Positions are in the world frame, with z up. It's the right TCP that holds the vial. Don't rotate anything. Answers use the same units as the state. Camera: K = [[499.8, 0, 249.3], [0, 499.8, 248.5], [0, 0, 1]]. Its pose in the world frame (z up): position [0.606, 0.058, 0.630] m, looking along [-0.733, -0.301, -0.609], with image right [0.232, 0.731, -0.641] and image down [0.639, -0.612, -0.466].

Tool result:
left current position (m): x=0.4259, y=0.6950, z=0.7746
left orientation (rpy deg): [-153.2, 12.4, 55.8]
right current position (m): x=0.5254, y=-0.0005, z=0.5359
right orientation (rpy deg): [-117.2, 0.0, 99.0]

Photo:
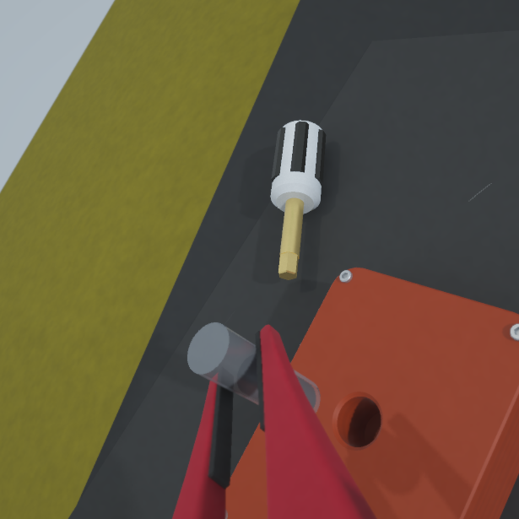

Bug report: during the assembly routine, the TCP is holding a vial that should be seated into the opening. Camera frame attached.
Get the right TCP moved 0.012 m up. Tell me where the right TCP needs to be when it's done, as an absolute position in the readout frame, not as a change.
x=0.5254, y=-0.0005, z=0.5479

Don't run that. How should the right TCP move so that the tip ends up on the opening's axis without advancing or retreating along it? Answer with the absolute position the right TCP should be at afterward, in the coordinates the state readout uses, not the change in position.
x=0.5259, y=0.0026, z=0.5359
